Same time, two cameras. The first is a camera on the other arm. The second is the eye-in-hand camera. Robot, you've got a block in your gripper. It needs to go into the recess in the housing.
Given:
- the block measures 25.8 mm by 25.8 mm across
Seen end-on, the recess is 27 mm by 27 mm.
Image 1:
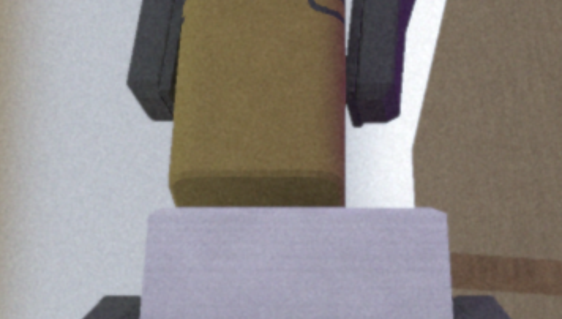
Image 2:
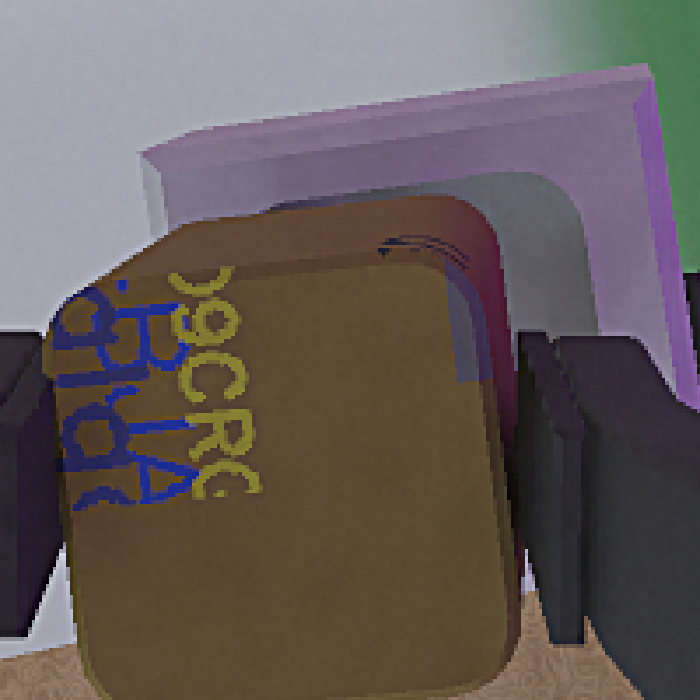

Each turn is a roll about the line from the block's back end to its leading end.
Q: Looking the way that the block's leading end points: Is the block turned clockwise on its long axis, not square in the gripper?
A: No
